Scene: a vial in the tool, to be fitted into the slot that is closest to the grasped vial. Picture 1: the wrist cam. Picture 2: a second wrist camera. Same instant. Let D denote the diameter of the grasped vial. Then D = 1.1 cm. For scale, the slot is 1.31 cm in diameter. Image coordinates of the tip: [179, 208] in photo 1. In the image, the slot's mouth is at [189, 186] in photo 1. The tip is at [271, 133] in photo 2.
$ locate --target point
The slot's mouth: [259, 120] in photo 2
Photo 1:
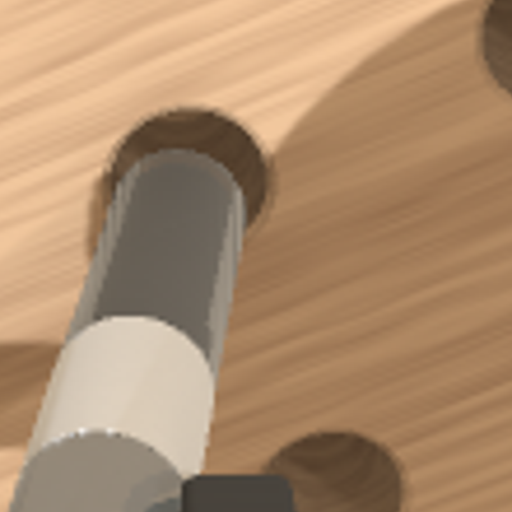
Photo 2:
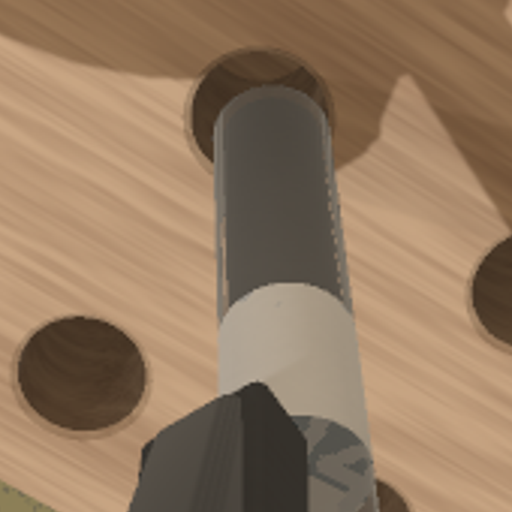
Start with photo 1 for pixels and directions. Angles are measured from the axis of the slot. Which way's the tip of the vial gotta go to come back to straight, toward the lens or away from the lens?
Toward

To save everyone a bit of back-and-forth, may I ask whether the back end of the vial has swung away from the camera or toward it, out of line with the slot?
Toward

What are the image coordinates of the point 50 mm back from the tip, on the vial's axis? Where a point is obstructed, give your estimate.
[105, 496]

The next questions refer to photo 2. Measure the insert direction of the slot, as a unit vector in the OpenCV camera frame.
[0.02, -0.45, 0.89]

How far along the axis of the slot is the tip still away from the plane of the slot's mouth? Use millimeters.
2.8 mm

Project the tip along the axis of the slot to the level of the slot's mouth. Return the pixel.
[271, 123]

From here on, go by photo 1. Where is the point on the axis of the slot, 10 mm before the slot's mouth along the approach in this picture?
[196, 236]

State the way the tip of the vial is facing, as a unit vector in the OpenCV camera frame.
[0.16, -0.40, 0.90]

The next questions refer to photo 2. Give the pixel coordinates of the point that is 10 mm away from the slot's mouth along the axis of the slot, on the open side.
[258, 157]

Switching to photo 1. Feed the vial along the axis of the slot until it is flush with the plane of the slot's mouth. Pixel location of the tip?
[178, 195]

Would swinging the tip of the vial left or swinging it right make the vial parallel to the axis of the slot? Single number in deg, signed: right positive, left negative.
-8

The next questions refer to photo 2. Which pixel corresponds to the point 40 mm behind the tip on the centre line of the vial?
[290, 380]

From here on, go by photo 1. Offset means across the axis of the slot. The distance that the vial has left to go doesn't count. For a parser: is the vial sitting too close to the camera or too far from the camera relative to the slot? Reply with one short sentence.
It is too far from the camera.

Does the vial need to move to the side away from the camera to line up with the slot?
No

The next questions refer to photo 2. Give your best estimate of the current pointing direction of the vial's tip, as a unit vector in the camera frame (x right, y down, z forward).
[-0.02, -0.57, 0.82]
